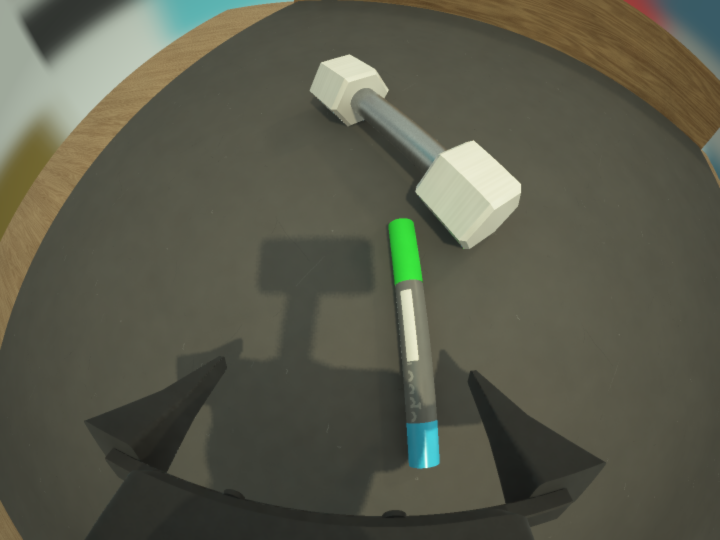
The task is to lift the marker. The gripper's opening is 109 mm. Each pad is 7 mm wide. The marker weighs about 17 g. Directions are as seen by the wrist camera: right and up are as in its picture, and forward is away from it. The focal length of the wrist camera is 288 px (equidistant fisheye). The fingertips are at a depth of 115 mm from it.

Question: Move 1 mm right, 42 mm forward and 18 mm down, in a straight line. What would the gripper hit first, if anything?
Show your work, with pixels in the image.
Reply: Path of the gripper's tip: (343, 375) to (349, 378)
Height above the table: 38 mm to -8 mm
After 37 mm, a finger hits the table at (449, 383).
Answer: The table

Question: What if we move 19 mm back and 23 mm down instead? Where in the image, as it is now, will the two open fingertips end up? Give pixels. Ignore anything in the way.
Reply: (213, 424) and (478, 442)
